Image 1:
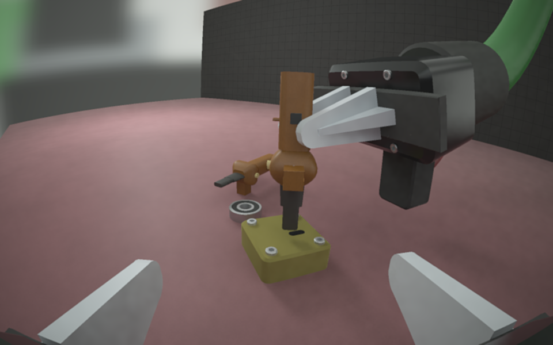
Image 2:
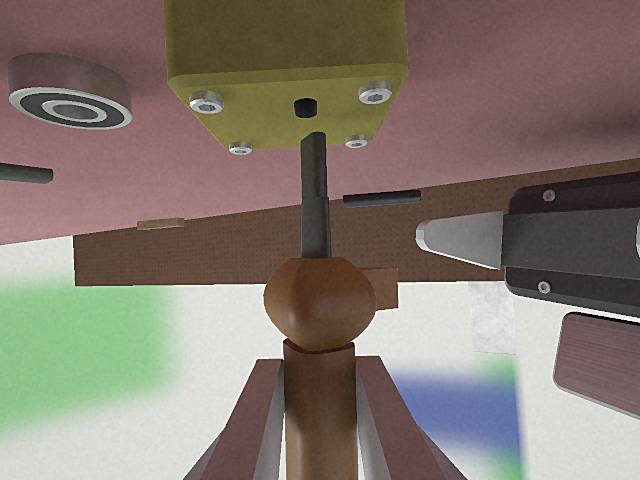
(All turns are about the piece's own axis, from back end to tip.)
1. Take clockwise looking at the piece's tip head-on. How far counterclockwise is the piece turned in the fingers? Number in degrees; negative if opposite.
26
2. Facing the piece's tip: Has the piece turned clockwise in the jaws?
No
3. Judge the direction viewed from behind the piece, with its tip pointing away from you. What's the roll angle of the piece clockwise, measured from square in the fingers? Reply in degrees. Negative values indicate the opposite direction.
26
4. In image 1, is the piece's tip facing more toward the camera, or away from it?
Away
